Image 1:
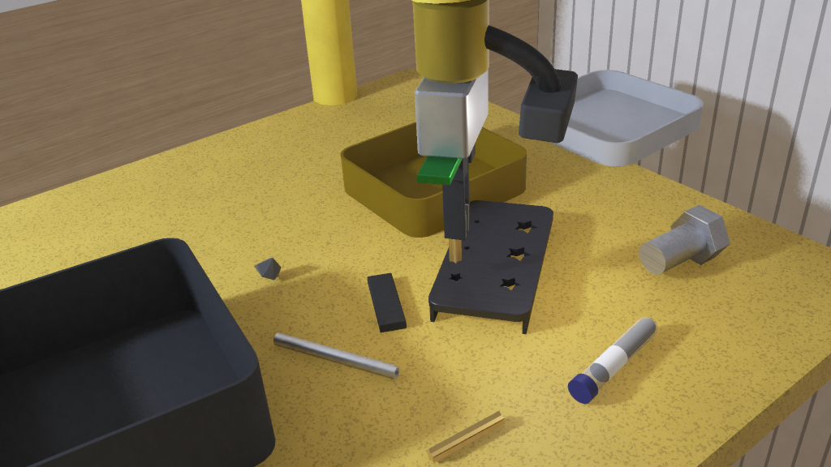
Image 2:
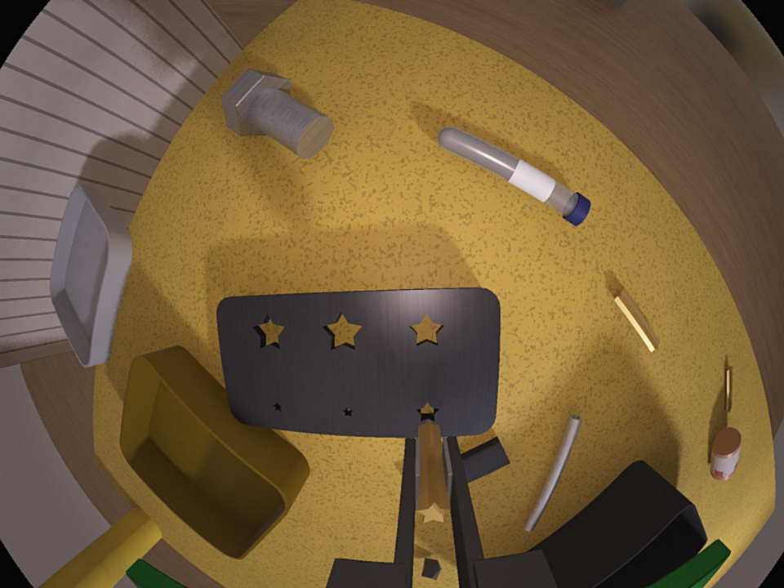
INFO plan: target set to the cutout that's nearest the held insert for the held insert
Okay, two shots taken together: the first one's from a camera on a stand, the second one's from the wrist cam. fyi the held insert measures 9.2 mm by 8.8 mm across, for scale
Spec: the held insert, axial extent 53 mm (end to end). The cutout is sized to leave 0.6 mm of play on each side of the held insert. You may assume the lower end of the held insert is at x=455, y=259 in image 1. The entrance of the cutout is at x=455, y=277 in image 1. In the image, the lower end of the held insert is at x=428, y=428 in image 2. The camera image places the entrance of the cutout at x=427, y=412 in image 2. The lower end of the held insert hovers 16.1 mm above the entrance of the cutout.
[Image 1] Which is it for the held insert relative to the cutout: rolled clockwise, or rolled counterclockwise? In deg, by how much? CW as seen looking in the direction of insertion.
0.0°
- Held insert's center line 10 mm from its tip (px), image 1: x=455, y=248
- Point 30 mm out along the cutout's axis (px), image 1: x=454, y=244
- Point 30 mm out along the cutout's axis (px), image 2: x=429, y=444
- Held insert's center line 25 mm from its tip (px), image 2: x=430, y=459
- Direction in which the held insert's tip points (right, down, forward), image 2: [0.07, -0.07, 1.00]
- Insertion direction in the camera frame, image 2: [0.07, -0.07, 0.99]
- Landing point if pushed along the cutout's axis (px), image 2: x=427, y=412
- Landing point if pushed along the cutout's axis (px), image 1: x=455, y=277
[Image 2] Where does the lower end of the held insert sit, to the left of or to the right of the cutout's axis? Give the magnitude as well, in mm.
0.0 mm
